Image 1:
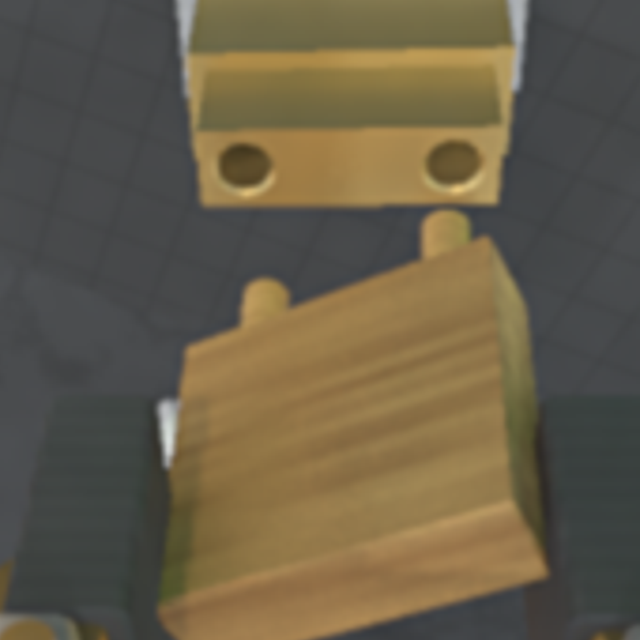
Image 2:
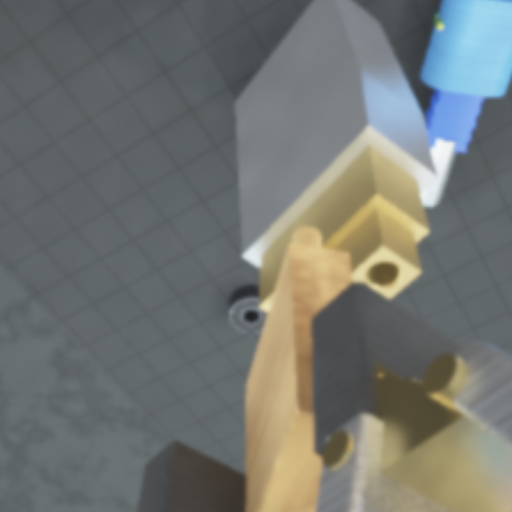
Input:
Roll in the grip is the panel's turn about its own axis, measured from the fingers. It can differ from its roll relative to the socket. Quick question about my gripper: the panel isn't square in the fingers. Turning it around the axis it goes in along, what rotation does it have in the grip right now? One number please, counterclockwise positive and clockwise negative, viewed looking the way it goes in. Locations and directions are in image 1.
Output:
25.7°
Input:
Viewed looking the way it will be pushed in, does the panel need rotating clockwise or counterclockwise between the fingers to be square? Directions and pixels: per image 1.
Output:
clockwise
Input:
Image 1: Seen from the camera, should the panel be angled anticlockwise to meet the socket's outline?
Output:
No
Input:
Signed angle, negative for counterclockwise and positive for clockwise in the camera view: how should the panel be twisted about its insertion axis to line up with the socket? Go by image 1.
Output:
25.7°
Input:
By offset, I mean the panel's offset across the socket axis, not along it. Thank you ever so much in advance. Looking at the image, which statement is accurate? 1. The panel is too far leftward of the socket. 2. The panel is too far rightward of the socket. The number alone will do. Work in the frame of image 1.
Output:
2
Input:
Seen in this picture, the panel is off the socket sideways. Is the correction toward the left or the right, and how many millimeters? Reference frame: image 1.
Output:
Toward the left, 1 mm
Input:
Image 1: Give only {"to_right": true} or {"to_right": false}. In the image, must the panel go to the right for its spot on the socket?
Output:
{"to_right": false}
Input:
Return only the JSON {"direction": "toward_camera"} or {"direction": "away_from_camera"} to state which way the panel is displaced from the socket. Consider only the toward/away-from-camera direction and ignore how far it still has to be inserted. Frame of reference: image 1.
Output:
{"direction": "away_from_camera"}
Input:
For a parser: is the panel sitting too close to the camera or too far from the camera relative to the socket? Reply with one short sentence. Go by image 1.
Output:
It is too far from the camera.
